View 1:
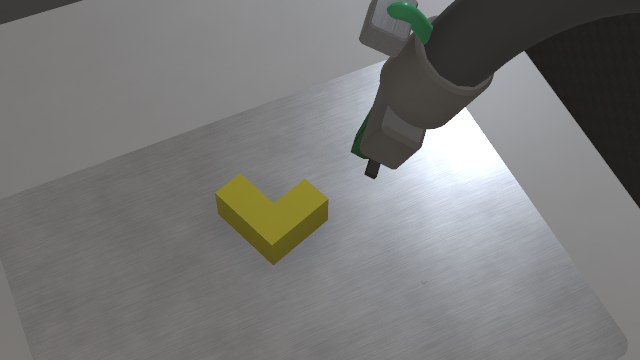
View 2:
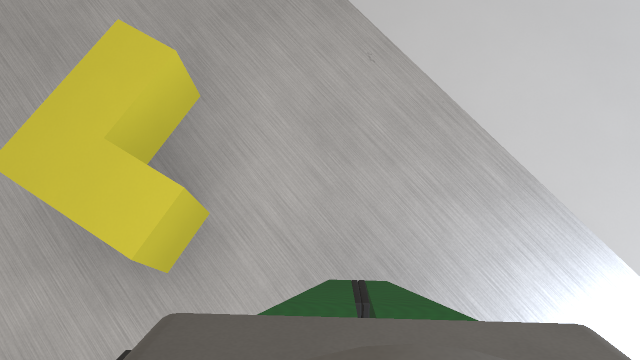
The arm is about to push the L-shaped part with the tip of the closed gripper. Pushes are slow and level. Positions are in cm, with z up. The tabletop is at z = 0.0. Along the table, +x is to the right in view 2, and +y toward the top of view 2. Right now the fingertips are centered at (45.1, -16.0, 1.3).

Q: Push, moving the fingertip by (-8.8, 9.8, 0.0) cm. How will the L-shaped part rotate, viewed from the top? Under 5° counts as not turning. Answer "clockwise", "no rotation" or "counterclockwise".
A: counterclockwise

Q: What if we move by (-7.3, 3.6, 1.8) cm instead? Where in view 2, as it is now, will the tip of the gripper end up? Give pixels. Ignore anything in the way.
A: (151, 188)
